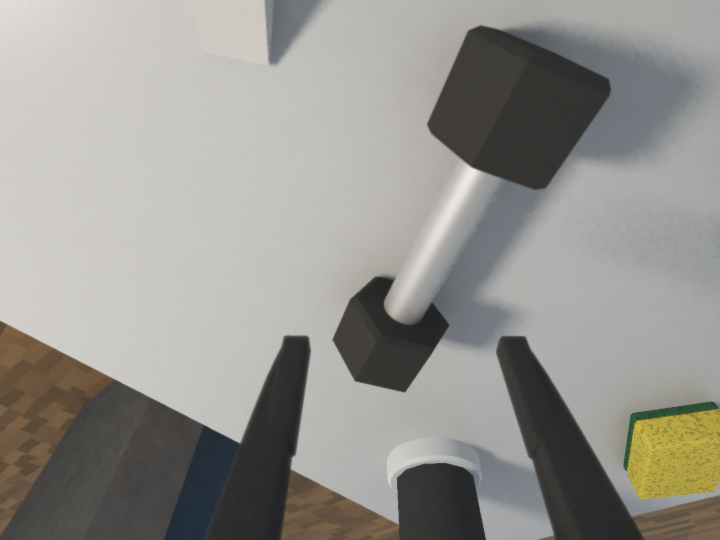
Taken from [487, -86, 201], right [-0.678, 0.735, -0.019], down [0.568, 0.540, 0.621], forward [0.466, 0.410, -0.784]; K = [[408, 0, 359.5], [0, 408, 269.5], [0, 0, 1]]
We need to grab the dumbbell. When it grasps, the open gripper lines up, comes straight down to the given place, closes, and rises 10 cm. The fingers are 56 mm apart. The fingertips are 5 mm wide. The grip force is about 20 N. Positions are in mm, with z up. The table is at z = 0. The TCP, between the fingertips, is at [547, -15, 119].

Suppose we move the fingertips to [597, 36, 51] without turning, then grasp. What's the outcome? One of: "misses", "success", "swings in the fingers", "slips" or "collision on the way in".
slips

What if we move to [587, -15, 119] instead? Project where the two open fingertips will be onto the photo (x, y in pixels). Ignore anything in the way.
[240, 398] and [402, 399]

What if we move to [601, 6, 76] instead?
[283, 350] and [404, 350]

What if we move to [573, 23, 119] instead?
[348, 424] and [501, 425]

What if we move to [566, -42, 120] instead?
[198, 335] and [389, 335]
